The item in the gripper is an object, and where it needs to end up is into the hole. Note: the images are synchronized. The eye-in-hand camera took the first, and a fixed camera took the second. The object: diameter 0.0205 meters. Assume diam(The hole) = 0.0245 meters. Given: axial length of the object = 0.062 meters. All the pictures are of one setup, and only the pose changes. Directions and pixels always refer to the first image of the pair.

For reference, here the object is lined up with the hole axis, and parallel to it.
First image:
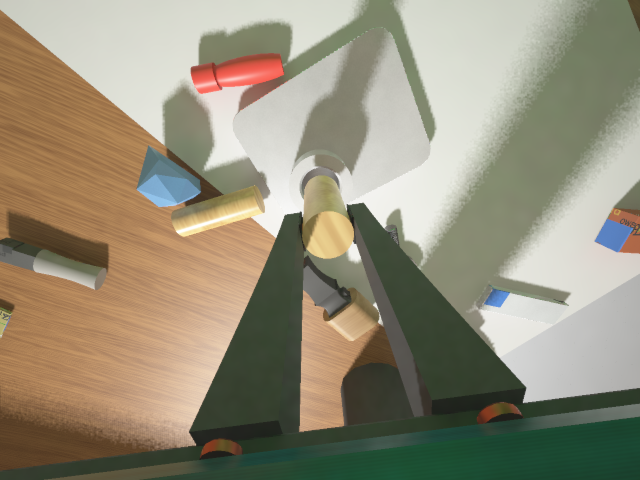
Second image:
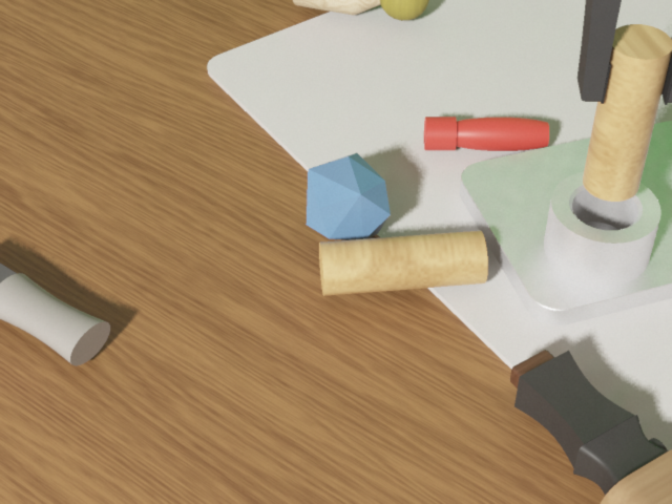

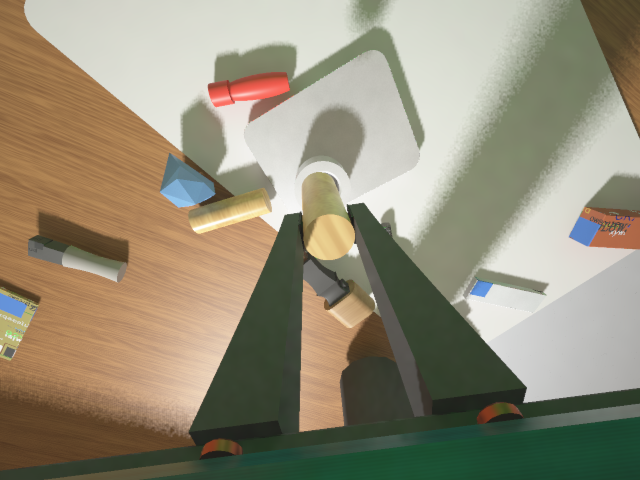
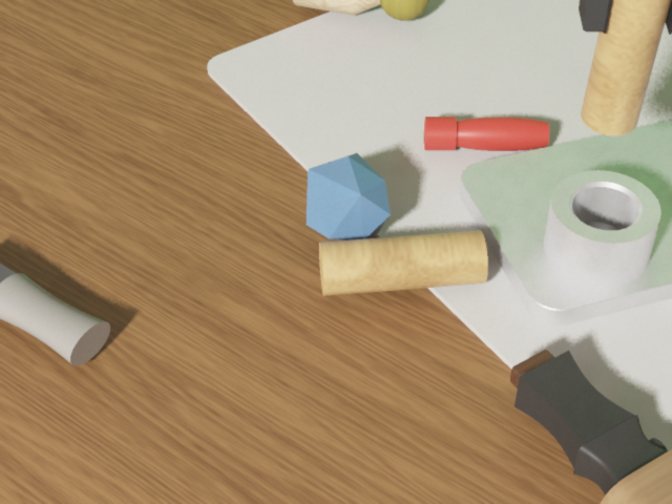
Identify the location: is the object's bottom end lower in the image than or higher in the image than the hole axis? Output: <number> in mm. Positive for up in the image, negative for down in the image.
10.1
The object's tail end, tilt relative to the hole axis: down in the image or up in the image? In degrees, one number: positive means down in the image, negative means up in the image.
2
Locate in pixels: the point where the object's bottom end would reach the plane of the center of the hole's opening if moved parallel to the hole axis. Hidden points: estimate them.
(316, 175)
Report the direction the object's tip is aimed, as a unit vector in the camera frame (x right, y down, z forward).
[-0.07, -0.47, 0.88]
